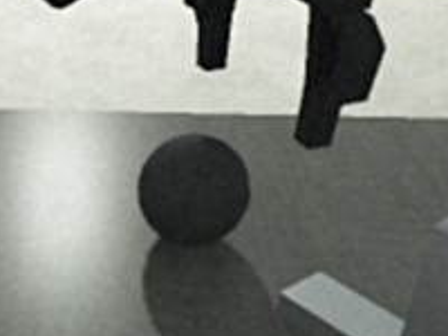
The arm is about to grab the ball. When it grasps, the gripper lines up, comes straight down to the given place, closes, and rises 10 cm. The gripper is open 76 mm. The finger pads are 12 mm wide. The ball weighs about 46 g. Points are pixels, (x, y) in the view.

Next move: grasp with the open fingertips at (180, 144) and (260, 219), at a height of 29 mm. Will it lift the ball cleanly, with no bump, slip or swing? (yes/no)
yes
